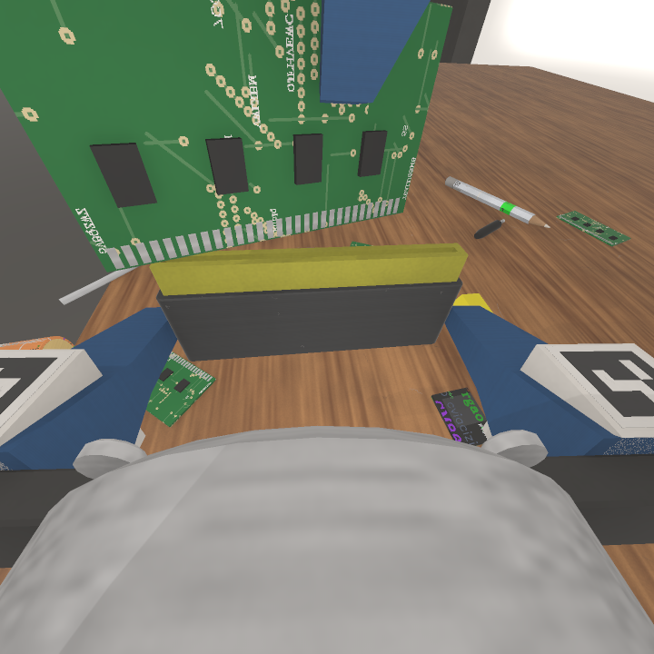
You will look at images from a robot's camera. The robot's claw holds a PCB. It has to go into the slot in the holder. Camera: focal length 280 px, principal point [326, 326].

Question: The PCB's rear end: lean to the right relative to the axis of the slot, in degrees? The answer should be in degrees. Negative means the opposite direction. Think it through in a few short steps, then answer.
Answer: Leading end at [285, 235]
30 mm back along its center line: [273, 21]
If it were straight, that would be at [267, 20]
The difference has a component of 5.5 px to the right
At about 7.71 px/mm, that's 5.5 / 7.71 = 0.7 mm
Its rear end leans asin(0.7 / 30) = 1° that way, so its leading end points to the left
So: 1

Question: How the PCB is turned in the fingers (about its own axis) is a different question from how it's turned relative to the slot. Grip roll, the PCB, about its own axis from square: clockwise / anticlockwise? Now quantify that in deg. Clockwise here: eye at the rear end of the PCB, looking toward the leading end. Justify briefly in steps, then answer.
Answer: Across its leading end, its midline runs from [115, 269] to [397, 212]
Square in the fingers, that would run from [130, 231] to [426, 238]
So it's rolled about 26° anticlockwise
So: 26° anticlockwise

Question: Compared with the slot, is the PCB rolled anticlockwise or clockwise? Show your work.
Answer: Across its leading end, its midline runs from [115, 269] to [397, 212]
Matched to the slot, that would run from [127, 235] to [424, 234]
So it's rolled about 23° anticlockwise
So: anticlockwise

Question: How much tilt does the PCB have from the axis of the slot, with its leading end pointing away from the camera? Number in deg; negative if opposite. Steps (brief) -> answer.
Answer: Leading end at [285, 235]
30 mm back along its center line: [273, 21]
If it were straight, that would be at [267, 20]
The difference has a component of 0.4 px further from the camera
At about 0.54 px/mm, that's 0.4 / 0.54 = 0.7 mm
Its rear end leans asin(0.7 / 30) = 1° that way, so its leading end points nearer to the camera
So: -1

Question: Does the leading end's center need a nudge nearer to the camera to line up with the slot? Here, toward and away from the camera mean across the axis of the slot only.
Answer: yes

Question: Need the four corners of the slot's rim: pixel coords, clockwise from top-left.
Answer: [167, 257], [451, 247], [454, 251], [164, 262]

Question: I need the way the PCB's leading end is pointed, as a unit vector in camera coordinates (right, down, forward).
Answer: [-0.05, 0.72, 0.70]

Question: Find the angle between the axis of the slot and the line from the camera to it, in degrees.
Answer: 59

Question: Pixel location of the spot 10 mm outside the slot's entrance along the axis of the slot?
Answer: [317, 207]

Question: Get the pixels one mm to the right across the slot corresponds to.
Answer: 4.6

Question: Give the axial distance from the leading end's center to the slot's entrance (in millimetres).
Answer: 3.7

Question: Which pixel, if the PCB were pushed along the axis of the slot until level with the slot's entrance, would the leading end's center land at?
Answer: [286, 251]
